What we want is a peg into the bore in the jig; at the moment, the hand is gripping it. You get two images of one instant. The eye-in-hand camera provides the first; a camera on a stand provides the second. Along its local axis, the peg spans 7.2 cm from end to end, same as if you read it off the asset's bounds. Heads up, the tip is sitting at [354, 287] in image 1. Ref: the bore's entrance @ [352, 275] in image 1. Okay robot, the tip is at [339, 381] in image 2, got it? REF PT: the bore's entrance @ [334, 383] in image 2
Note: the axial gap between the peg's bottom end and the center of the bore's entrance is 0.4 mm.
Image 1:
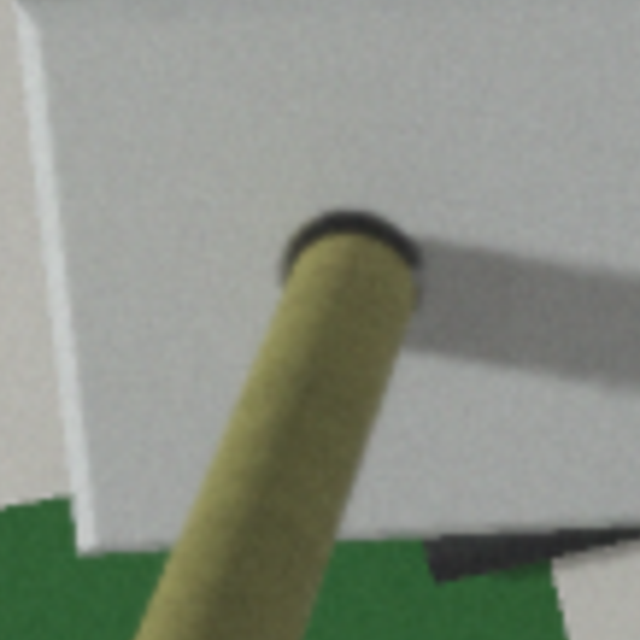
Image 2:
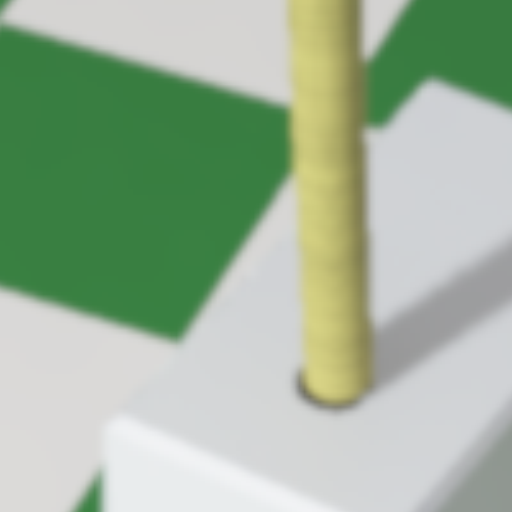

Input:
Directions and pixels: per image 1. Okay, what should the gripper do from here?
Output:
Swing the peg's back end 5° right, pivoting on its tip. Shift the peg 0.0005 m towards the camera. Then slide it straight in.
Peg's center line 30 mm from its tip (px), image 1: [252, 555]
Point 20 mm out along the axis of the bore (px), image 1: [327, 448]
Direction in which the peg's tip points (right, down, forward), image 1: [0.02, -0.36, 0.93]
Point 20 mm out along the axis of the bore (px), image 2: [341, 223]
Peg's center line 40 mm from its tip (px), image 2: [327, 71]
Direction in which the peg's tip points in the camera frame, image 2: [0.07, 0.62, 0.78]
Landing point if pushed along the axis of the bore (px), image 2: [339, 384]
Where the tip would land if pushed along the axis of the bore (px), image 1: [355, 284]
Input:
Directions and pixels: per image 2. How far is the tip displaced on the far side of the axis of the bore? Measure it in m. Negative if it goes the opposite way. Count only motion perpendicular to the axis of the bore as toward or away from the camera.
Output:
-0.0002
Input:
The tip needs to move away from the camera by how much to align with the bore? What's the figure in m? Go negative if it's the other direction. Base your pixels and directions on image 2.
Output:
0.0002
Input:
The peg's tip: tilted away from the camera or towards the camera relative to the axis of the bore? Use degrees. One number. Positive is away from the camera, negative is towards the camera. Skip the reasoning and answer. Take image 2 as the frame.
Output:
4
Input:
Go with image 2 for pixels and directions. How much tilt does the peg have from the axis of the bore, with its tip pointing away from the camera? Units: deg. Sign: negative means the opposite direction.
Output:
4
